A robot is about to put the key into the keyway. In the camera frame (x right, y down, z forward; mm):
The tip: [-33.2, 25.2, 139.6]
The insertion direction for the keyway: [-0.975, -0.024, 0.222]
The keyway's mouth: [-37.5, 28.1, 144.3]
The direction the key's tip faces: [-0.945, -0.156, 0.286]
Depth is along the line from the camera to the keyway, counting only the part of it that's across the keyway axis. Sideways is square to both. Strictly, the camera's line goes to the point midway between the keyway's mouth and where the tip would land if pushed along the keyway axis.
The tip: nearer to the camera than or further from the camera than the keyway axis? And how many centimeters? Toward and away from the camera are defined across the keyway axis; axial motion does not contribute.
nearer, 0.42 cm
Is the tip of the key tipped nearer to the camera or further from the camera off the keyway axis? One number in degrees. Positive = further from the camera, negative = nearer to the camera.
2.3
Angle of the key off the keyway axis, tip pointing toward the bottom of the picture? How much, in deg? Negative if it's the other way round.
-8.3
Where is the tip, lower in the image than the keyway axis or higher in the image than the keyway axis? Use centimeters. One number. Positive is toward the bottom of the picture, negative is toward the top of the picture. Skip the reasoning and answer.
-0.21
